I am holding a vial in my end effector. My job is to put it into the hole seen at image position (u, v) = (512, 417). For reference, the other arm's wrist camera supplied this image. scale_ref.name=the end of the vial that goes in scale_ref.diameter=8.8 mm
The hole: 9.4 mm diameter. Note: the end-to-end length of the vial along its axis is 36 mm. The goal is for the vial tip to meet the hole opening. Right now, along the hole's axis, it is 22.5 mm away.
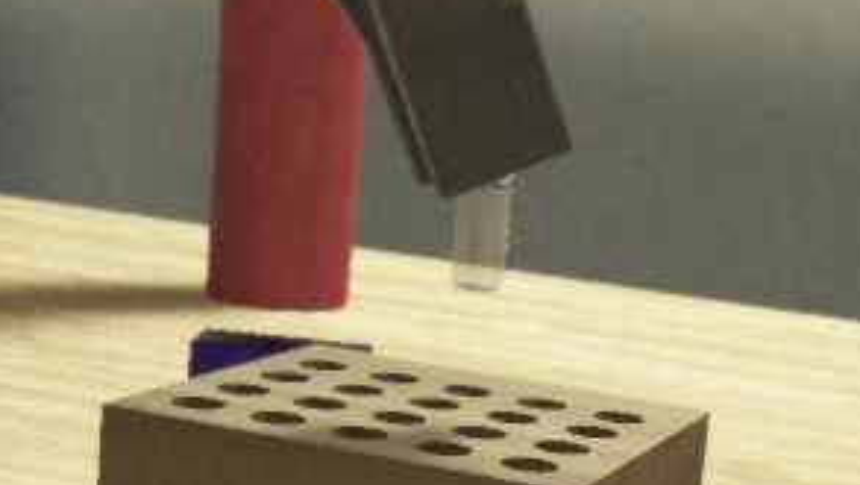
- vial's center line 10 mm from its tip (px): [481, 229]
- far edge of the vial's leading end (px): [476, 284]
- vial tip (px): [476, 288]
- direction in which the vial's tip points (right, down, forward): [-0.11, 0.98, 0.19]
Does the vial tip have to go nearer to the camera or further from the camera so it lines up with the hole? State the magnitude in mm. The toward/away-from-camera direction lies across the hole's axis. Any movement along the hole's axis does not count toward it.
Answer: Can't tell exactly from this view: probably between 5.0 mm nearer and 5.0 mm further. I'd look again from closer, or from another side.
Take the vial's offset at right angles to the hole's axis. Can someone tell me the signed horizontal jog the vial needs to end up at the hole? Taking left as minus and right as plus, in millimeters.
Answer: +8.3 mm
